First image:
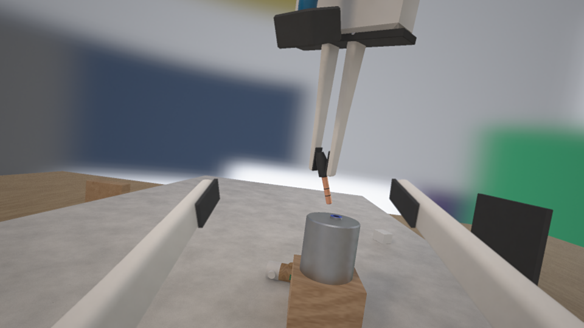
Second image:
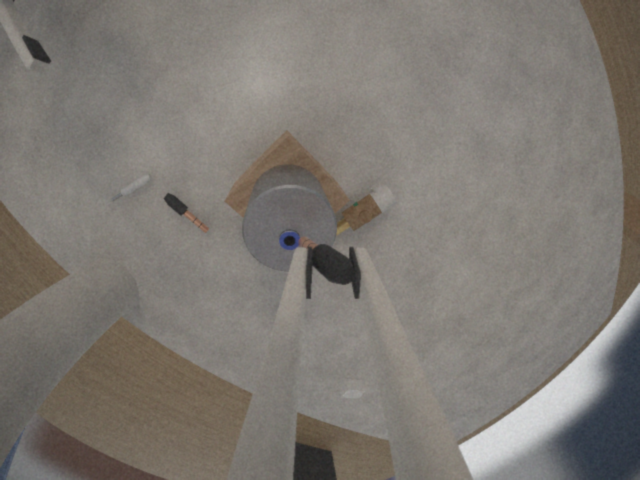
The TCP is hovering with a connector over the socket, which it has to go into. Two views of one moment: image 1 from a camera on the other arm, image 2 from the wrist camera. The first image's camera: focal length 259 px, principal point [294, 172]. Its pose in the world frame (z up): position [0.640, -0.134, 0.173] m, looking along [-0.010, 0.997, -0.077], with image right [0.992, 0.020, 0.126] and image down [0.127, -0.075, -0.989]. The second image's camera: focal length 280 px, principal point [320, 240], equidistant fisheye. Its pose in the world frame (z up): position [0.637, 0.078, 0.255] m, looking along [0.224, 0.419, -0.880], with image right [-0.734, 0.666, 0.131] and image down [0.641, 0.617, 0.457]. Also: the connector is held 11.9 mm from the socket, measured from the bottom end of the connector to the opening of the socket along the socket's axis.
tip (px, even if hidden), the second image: [303, 242]
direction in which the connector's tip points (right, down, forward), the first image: [0.19, 0.97, 0.11]

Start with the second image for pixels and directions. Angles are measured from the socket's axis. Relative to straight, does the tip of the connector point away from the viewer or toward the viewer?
away

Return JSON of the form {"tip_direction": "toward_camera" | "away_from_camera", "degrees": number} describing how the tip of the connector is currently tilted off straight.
{"tip_direction": "away_from_camera", "degrees": 14}
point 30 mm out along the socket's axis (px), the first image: [340, 188]
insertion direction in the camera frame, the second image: [-0.13, -0.46, 0.88]

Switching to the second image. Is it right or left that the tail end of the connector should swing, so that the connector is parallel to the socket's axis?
left

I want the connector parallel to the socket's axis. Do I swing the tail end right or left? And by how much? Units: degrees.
left, 12°

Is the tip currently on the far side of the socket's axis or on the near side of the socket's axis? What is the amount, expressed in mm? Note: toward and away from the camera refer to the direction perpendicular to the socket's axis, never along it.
near side, 4.5 mm

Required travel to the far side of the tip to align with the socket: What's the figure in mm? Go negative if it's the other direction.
4.5
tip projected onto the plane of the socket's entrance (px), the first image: [327, 214]
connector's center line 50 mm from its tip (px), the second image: [340, 270]
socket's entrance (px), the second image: [289, 240]
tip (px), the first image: [329, 203]
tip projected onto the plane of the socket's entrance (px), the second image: [301, 232]
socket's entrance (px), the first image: [336, 216]
